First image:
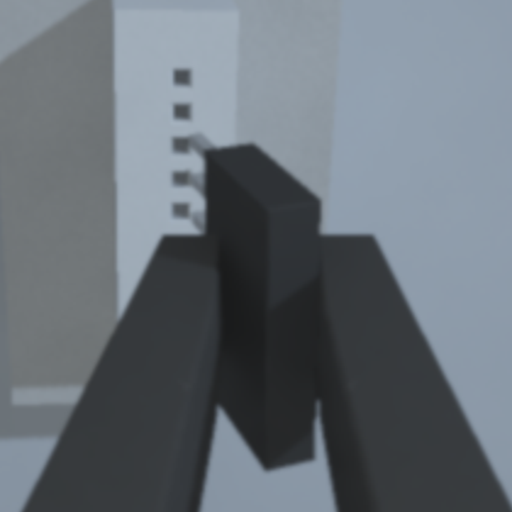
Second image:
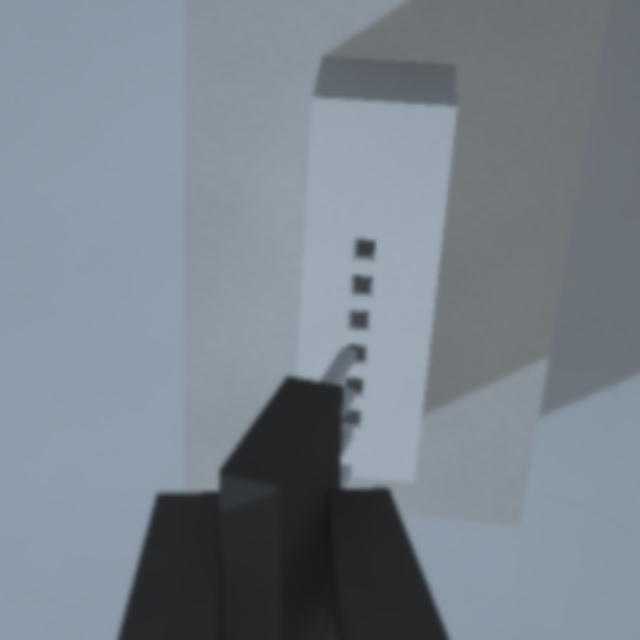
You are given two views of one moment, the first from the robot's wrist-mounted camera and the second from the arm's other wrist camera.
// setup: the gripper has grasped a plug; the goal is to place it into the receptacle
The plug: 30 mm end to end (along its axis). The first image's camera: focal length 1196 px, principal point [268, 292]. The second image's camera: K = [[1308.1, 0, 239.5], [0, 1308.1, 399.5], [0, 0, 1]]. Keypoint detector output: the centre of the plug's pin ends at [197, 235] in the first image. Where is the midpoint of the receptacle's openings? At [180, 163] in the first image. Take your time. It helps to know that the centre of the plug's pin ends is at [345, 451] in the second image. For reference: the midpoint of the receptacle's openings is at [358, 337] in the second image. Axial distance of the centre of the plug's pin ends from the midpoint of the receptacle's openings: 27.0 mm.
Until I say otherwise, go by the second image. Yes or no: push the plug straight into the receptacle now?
No. Swing the plug's tail end 14.4 degrees right, pivoting on its leading end. Twist it 2.4 degrees clockwise, as seen from its tail end. Then slide it straight in.
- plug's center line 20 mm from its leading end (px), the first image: [256, 302]
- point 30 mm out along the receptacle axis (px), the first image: [198, 246]
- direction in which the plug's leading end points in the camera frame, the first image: [-0.38, -0.42, 0.83]
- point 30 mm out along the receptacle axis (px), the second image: [345, 464]
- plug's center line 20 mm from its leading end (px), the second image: [286, 551]
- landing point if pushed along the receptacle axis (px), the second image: [357, 338]
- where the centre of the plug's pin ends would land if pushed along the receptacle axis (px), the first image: [181, 162]
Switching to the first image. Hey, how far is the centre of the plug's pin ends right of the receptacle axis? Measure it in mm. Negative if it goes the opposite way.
0.2
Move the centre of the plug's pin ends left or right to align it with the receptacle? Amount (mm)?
left, 0.2 mm
